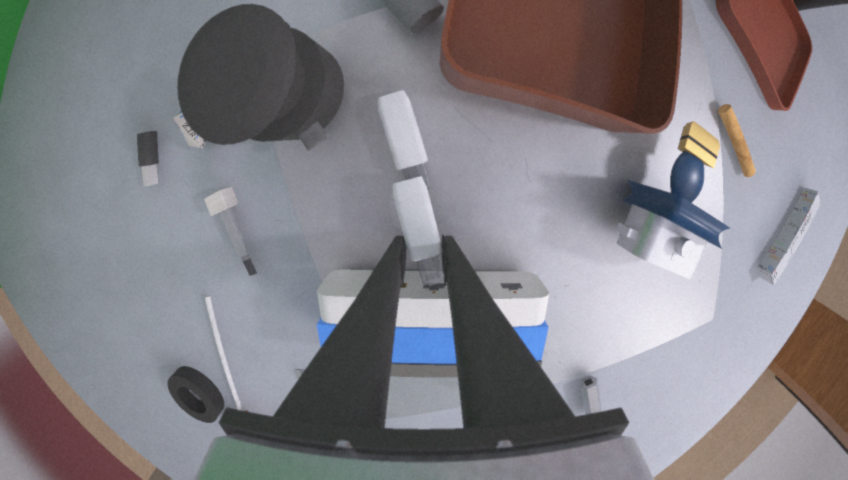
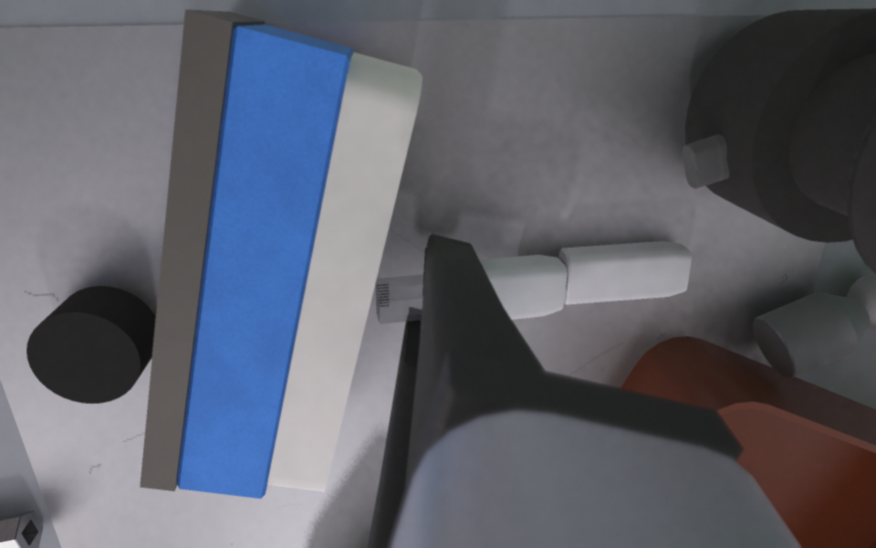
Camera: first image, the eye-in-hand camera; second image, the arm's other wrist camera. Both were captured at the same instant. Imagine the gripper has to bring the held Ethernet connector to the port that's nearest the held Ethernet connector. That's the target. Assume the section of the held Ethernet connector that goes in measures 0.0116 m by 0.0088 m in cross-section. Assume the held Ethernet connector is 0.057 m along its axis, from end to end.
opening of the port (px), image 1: [434, 285]
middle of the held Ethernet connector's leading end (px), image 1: [433, 281]
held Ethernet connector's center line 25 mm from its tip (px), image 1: [422, 238]
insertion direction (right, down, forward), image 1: [0.00, 0.95, 0.30]
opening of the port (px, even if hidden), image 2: [366, 298]
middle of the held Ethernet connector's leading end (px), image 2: [377, 301]
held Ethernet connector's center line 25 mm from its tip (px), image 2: [460, 293]
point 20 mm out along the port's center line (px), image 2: [432, 310]
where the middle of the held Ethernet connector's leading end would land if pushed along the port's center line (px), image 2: [366, 299]
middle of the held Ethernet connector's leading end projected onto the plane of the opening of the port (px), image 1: [433, 286]

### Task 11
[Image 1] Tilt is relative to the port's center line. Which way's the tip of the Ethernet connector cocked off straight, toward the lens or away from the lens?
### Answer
Toward
